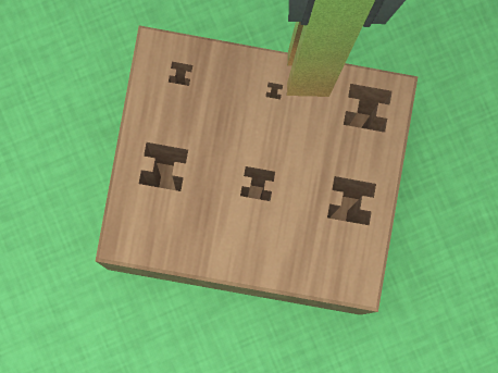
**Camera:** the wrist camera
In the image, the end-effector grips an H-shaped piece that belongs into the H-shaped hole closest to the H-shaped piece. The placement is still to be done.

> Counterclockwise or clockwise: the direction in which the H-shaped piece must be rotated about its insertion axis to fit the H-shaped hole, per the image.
clockwise

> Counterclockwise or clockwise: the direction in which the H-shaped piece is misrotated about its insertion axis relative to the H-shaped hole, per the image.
counterclockwise

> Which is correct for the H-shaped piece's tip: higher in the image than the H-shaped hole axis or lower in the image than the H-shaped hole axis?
higher

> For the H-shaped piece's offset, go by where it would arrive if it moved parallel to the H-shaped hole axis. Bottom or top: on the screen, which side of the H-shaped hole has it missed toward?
top

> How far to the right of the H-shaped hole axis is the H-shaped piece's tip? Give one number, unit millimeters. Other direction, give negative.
+7

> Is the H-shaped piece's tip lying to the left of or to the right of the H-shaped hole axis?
right

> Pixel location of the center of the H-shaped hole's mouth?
(257, 183)

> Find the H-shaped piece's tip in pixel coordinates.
(308, 75)

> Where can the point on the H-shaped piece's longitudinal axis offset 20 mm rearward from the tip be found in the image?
(321, 39)

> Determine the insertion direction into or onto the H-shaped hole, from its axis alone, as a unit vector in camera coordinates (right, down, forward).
[-0.02, 0.03, 1.00]

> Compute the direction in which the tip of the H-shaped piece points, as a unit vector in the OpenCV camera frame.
[-0.02, 0.03, 1.00]

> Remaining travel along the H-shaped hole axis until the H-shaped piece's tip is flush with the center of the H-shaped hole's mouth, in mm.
Hard to tell when looking along the axis: probably 64 to 91 mm. A side view would settle it.

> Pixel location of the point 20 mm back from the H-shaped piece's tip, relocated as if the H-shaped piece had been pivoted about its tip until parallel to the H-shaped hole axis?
(321, 39)

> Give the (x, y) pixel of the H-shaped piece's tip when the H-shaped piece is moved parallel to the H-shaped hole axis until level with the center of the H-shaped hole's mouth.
(276, 163)

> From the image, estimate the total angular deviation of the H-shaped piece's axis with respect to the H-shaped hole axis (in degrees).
0
